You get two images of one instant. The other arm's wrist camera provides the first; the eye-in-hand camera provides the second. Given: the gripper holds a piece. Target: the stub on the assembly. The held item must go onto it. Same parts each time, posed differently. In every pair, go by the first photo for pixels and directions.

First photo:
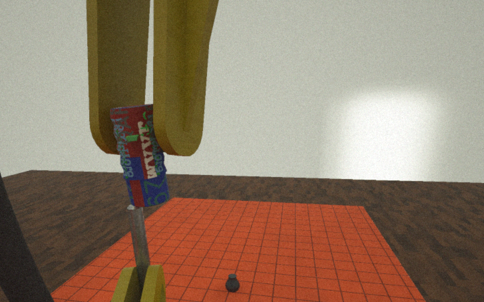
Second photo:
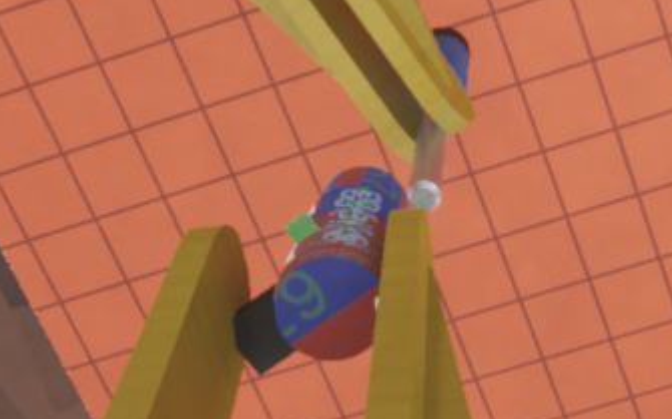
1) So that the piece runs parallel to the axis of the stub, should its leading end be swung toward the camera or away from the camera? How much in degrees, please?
Toward, 3.1°

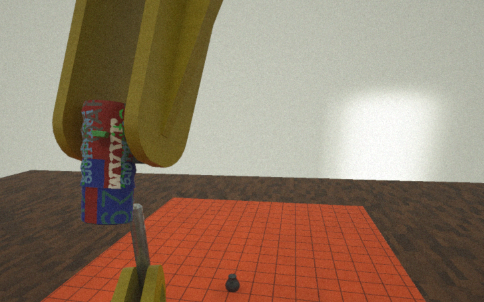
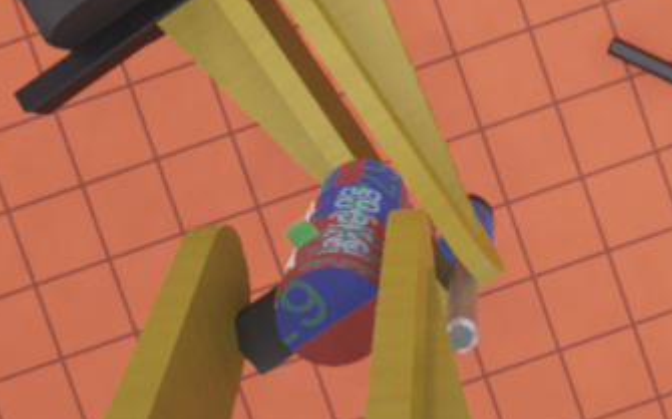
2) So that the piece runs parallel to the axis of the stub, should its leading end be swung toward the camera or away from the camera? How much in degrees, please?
Away, 8.5°

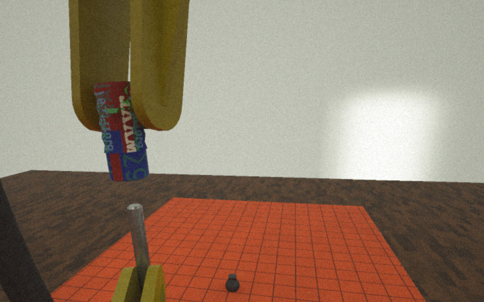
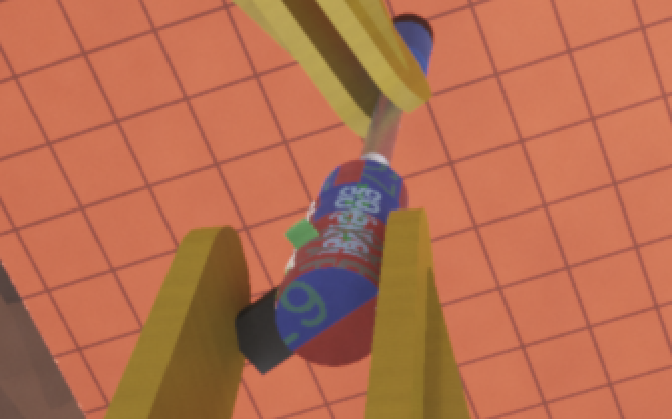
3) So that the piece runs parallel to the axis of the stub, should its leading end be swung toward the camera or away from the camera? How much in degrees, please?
0.0°

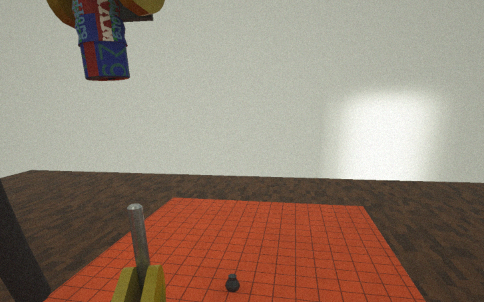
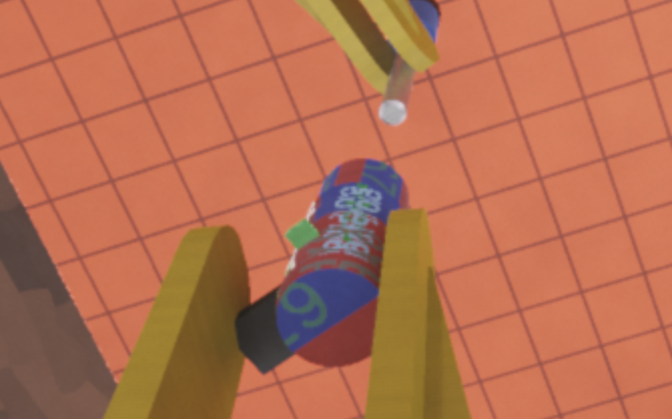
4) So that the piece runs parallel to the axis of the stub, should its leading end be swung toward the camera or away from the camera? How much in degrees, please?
Away, 0.5°

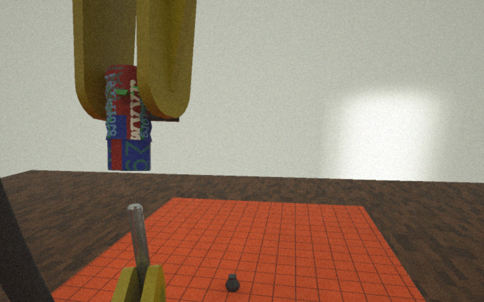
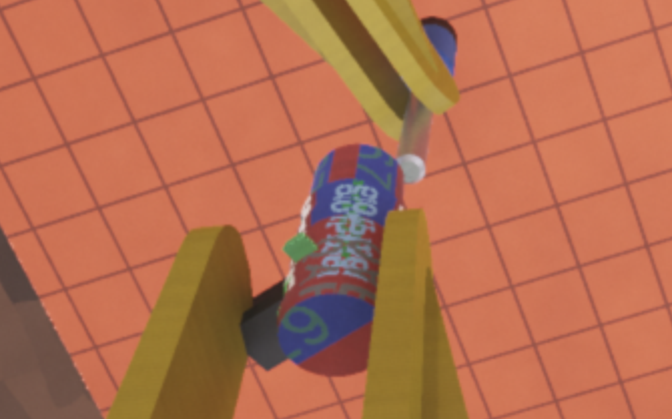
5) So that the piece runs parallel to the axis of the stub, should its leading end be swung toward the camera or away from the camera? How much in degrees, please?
Away, 8.4°
